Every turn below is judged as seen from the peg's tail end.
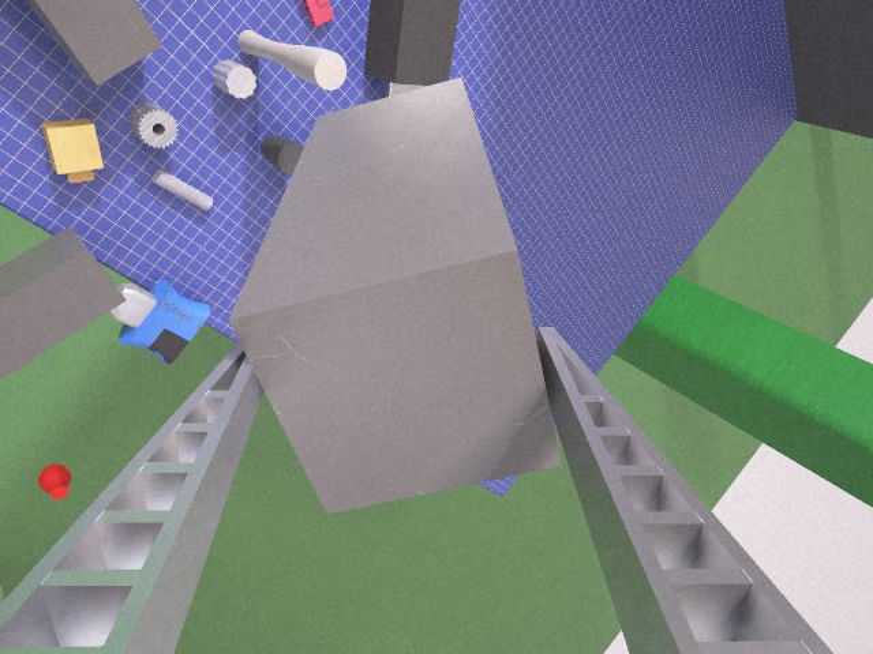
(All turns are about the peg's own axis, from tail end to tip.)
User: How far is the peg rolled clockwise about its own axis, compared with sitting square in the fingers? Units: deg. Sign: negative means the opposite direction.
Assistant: -17
